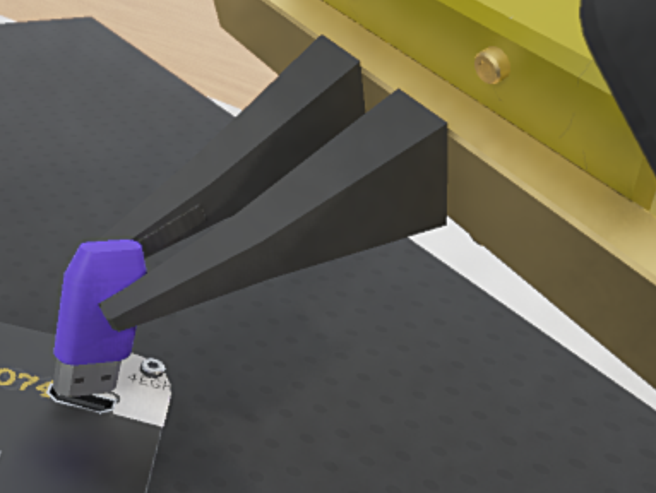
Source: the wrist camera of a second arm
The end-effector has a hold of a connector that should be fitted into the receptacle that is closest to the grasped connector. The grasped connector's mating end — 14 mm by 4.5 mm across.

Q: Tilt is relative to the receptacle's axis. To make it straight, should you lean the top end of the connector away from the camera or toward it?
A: toward
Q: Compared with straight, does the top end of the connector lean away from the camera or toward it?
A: away
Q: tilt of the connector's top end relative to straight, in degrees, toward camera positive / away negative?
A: -9°
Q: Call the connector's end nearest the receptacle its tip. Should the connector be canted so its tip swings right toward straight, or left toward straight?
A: Left
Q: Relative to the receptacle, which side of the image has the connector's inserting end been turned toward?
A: Right
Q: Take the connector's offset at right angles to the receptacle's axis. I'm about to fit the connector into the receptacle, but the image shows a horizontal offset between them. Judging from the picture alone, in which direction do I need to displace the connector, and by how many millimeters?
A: Left, 0.7 mm.
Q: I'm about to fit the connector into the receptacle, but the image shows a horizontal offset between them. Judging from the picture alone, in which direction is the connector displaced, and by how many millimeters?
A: Right, 0.7 mm.
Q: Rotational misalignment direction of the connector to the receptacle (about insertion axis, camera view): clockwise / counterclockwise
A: counterclockwise
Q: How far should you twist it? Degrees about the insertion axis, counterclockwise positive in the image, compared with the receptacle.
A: -34
